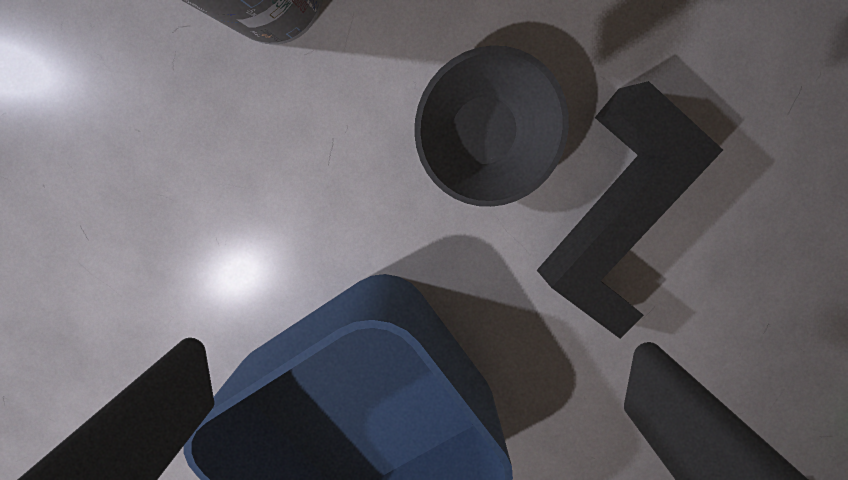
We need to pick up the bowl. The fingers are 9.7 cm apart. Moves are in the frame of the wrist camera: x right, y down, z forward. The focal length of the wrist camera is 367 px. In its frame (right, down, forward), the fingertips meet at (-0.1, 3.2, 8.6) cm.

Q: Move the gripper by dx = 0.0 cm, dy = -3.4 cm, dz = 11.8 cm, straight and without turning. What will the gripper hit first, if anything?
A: Nothing

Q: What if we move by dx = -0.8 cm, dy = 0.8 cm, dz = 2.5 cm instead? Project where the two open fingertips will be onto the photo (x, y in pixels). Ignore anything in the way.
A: (232, 369) and (553, 372)

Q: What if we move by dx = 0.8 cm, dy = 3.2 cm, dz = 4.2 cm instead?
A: (304, 421) and (583, 423)

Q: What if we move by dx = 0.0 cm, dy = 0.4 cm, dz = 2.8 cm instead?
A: (265, 353) and (576, 356)

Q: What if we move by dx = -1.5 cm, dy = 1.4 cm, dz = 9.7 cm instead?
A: (295, 331) and (489, 332)

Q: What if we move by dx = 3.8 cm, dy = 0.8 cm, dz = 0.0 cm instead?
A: (376, 405) and (788, 408)

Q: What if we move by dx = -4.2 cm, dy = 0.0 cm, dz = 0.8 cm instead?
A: (64, 362) and (444, 366)
